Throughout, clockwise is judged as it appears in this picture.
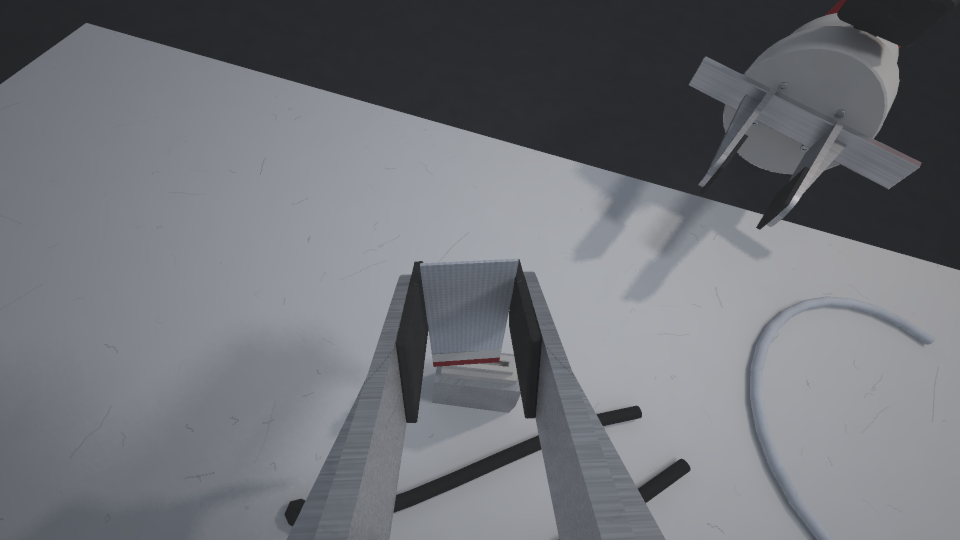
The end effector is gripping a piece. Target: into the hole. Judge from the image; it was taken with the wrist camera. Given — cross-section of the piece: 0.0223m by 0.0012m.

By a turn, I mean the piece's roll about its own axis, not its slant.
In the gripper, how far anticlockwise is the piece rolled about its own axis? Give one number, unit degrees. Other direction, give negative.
3
